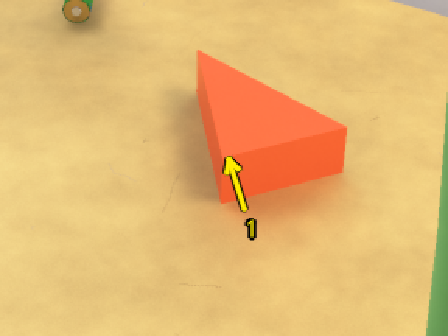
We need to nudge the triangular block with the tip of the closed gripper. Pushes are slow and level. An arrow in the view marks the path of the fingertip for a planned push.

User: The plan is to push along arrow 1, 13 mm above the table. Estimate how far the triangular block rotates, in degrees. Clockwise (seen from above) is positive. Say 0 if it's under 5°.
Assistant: 13
